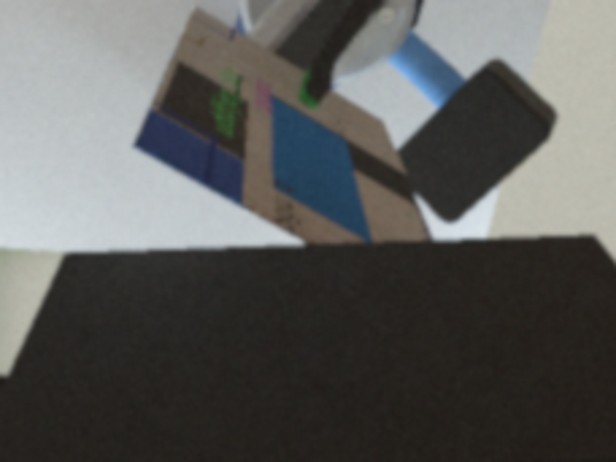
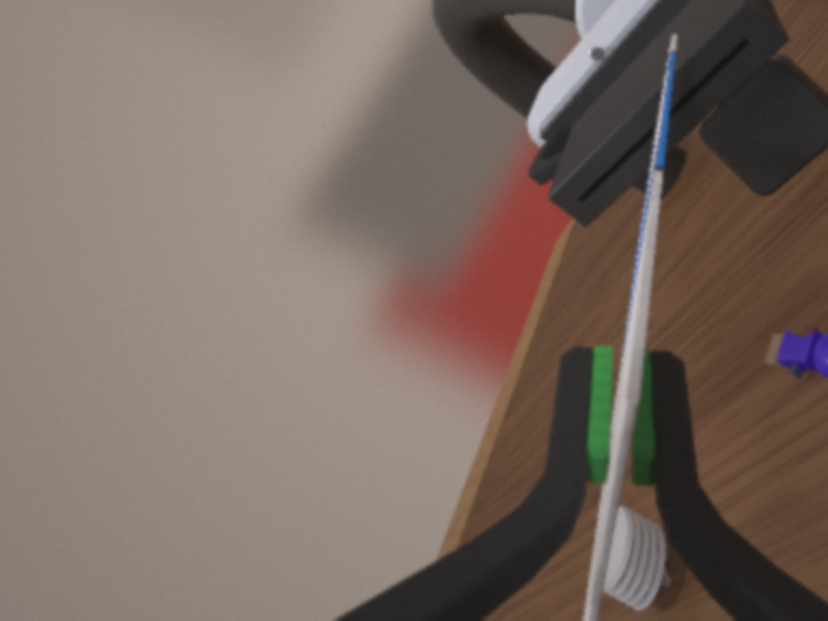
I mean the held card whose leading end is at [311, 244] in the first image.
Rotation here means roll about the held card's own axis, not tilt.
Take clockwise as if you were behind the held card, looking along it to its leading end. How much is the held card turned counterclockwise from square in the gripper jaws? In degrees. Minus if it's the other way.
-6

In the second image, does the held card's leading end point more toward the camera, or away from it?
away

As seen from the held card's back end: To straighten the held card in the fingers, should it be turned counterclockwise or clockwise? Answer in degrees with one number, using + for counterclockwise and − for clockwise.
+6
